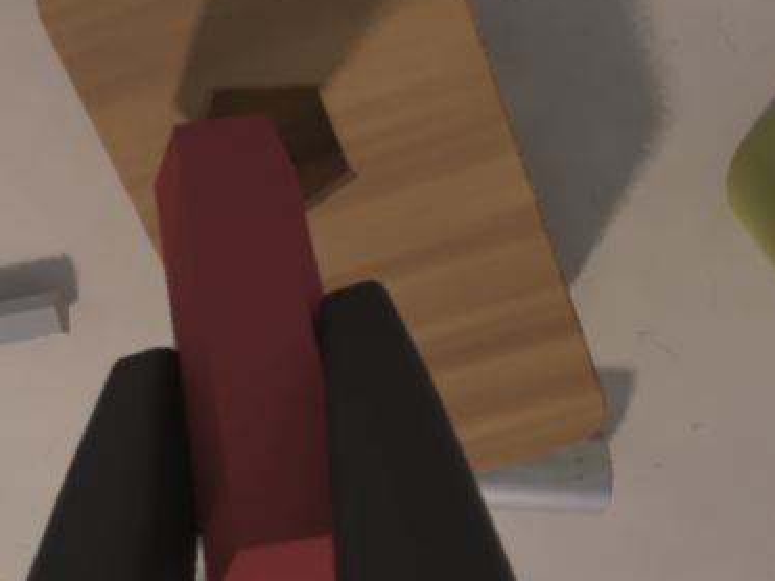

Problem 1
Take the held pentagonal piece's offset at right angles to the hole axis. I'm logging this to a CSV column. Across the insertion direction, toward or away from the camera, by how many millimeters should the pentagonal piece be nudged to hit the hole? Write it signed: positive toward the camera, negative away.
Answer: -2.3

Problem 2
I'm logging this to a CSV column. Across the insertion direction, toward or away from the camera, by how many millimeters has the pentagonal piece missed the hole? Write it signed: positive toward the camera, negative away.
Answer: 2.3

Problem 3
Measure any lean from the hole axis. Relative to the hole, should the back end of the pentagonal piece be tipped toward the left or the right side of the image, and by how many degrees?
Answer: Toward the left side, 10 degrees

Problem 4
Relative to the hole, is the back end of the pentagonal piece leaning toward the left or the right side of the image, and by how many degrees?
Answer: Toward the right side, 10 degrees

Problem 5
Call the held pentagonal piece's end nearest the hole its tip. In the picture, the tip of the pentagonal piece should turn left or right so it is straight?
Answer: right

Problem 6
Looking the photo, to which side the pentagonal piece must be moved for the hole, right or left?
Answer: Right

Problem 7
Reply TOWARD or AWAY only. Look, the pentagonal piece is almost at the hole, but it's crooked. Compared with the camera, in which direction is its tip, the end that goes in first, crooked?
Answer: TOWARD

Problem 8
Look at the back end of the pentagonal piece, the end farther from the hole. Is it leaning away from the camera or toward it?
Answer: Away

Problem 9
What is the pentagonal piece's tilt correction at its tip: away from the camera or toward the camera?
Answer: The tip needs 19° away from the camera.
